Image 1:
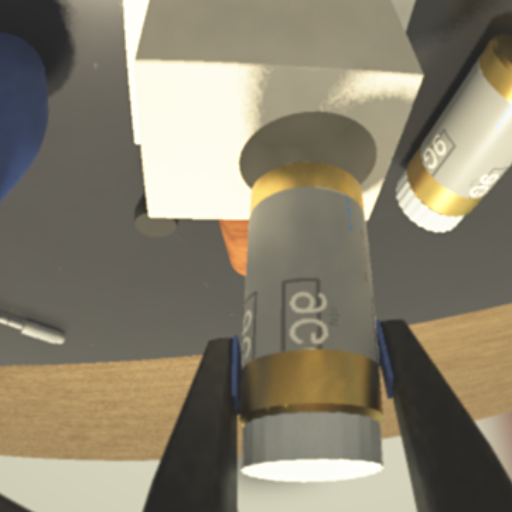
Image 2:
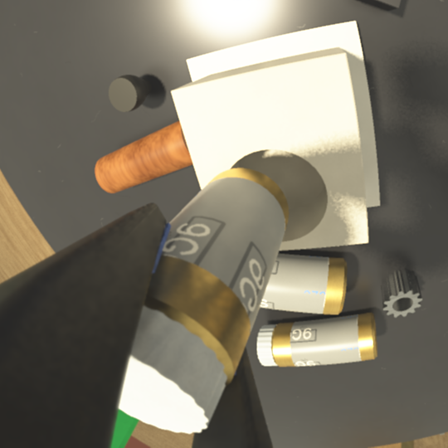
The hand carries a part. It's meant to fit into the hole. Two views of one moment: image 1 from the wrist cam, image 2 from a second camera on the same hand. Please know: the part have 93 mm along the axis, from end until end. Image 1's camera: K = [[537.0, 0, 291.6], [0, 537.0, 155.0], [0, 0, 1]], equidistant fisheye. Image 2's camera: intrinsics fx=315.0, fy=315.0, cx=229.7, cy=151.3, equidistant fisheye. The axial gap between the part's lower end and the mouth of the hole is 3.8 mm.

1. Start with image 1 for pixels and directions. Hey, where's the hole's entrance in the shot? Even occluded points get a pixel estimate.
(308, 162)

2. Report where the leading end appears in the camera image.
(306, 195)

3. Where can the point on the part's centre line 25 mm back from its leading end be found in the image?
(308, 256)

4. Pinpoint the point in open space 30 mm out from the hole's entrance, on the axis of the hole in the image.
(318, 236)

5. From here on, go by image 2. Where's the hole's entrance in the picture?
(273, 199)

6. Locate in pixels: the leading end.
(245, 208)

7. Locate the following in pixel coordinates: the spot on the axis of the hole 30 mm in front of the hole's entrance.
(260, 240)

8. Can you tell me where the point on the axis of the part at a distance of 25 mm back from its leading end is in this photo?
(227, 237)

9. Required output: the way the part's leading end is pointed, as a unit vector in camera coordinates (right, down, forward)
[0.31, -0.29, 0.91]

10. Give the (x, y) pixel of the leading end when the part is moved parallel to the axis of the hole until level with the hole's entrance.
(247, 203)

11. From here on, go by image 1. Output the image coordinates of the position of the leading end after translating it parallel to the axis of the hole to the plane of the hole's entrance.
(305, 186)

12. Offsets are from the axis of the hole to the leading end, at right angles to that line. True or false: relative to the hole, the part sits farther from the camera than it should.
True

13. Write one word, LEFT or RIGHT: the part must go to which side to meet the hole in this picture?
RIGHT

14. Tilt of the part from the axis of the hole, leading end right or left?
right

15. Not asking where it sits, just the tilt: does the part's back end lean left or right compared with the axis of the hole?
left

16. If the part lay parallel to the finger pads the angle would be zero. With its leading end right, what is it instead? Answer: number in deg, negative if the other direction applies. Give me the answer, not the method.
5

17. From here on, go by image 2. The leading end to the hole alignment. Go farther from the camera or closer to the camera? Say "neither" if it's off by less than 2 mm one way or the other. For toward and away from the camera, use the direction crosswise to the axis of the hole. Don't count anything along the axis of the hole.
closer

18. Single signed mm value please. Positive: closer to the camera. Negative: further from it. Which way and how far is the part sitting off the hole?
-7.1

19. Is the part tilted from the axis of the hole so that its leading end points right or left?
right
